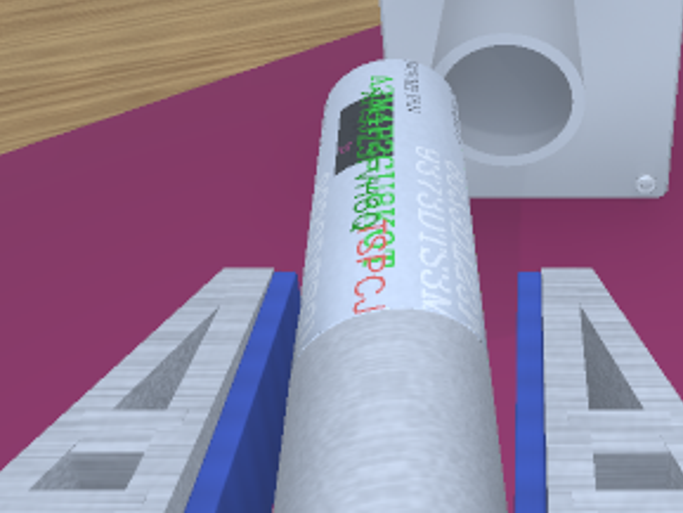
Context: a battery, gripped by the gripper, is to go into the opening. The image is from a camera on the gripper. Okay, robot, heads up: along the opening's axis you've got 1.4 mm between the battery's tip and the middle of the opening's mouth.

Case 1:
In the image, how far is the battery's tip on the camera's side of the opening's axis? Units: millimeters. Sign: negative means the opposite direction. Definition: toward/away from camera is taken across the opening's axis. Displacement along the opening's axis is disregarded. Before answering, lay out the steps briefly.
Tip at (391, 113), opening at (505, 102)
Gap along the axis ≈ 1.4 mm
Pushed straight in, it lands at (393, 107)
Its miss has a component of 20.1 px further from the camera
Scale that way ≈ 5.89 px/mm
Offset = 20.1 / 5.89 = 3.4 mm
Final answer: -3.4
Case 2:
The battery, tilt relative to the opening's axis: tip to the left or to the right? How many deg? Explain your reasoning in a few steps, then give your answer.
Tip at (391, 113)
50 mm back along its center line: (391, 479)
If it were straight, that would be at (297, 482)
The difference has a component of 93.1 px to the right
At about 12.26 px/mm, that's 93.1 / 12.26 = 7.6 mm
Its back end leans asin(7.6 / 50) = 9° that way, so its tip points to the left
Final answer: 9° left
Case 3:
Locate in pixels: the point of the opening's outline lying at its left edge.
(439, 93)
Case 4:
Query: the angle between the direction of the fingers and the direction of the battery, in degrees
9
